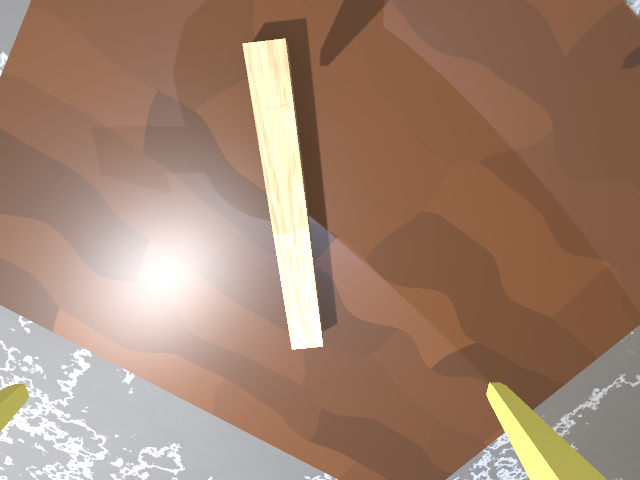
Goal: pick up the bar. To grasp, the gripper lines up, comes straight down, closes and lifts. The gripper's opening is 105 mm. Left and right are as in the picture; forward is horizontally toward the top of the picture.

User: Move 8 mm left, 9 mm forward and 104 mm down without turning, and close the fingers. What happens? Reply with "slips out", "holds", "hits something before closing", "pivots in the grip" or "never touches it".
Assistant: holds

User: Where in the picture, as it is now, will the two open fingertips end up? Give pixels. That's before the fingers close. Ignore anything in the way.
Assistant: (164, 216) and (378, 217)

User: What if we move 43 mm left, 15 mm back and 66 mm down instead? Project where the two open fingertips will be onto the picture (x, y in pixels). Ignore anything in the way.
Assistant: (51, 299) and (306, 299)
